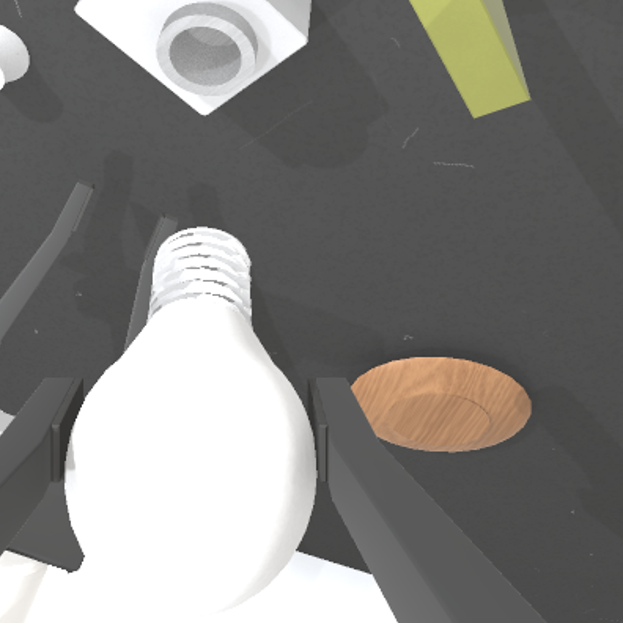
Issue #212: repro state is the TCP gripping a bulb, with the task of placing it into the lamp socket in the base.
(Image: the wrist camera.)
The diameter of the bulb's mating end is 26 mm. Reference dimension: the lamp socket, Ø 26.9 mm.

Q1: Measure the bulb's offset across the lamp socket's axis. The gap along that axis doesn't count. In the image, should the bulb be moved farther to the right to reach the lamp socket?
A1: No
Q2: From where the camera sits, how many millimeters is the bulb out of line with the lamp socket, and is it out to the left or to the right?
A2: 14 mm, to the right
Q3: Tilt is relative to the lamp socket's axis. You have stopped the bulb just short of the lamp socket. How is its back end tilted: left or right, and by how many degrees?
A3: Right, 6°
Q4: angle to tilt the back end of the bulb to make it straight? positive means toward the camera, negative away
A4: -10°
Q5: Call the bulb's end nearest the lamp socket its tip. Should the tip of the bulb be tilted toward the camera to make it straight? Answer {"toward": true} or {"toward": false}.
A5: {"toward": true}
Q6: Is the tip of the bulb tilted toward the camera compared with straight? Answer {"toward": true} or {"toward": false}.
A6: {"toward": false}
